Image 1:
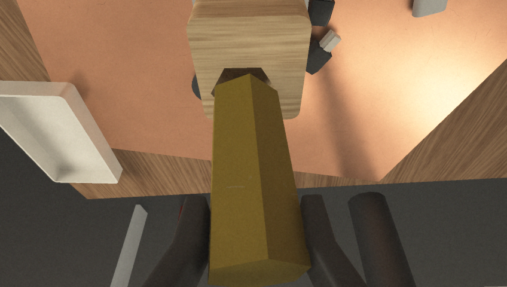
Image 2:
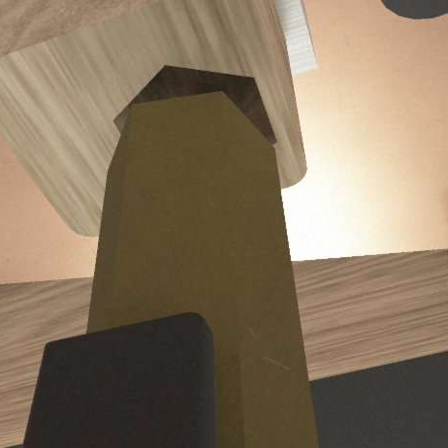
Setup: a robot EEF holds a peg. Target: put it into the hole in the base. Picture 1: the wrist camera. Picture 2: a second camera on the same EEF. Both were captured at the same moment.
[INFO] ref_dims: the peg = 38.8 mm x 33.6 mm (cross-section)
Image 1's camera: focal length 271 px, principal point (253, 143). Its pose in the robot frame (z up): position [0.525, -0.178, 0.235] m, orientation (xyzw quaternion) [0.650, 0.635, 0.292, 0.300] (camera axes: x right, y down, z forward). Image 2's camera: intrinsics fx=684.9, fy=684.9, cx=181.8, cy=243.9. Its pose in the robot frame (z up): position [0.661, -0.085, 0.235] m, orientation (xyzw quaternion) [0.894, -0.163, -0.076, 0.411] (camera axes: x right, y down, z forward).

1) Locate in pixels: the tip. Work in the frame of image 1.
(244, 102)

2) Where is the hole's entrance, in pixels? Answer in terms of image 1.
(244, 92)

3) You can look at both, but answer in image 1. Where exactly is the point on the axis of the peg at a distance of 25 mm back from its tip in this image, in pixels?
(246, 135)

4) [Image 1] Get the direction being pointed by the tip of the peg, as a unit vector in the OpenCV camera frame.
[-0.07, -0.77, 0.63]

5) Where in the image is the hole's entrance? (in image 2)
(196, 131)

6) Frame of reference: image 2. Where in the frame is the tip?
(189, 159)

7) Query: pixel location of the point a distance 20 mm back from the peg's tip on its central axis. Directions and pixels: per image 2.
(190, 219)

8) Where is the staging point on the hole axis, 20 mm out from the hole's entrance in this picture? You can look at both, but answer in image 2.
(197, 191)

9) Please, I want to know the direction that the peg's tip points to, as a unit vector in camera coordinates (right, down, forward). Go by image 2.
[0.01, -0.71, 0.70]

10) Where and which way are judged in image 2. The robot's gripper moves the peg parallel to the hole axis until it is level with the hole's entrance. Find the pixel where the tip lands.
(189, 131)

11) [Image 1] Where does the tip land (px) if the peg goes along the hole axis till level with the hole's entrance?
(244, 91)

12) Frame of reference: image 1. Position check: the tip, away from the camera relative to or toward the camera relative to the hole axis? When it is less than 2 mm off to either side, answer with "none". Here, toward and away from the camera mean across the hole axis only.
none

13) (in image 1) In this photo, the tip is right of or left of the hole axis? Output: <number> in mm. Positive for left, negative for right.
-0.3

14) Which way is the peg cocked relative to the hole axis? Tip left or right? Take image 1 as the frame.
Left

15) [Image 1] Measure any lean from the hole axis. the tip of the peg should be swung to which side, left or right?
right

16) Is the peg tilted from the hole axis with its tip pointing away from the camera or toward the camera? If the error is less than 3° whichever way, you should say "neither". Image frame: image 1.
neither

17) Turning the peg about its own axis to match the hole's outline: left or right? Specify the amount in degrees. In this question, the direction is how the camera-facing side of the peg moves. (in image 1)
19° right
